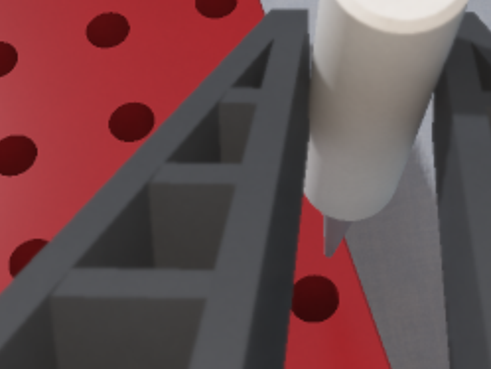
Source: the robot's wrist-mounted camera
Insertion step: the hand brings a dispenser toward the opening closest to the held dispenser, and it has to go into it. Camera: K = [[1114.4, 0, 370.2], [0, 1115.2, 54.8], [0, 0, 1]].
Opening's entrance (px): [314, 298]
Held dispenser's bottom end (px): [329, 253]
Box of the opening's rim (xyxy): [289, 274, 339, 323]
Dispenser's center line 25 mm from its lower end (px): [337, 218]
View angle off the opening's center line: 21°
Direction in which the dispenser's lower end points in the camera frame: [-0.09, 0.41, 0.91]
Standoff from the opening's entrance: 12.9 mm
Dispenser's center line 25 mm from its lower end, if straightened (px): [325, 196]
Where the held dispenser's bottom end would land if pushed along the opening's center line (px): [330, 278]

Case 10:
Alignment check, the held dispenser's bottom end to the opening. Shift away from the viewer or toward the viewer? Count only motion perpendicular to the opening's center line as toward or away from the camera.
Toward

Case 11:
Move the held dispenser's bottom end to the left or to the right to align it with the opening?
Left

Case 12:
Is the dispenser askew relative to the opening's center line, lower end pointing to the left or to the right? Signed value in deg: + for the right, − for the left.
-4

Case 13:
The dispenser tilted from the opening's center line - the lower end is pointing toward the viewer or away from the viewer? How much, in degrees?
10° away

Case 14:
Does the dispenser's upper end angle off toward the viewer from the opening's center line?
Yes
